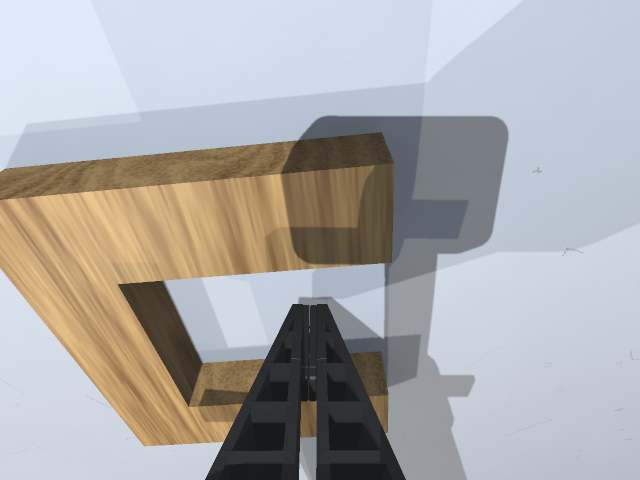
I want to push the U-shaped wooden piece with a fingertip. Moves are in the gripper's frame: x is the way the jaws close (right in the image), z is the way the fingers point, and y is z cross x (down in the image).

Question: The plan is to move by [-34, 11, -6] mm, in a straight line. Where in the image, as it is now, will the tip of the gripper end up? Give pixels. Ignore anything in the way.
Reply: [213, 351]

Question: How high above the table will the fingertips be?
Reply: 16 mm

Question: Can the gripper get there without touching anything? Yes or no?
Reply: Yes

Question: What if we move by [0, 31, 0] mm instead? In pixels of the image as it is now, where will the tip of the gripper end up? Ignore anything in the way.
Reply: [310, 368]

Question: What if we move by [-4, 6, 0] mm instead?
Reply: [299, 328]
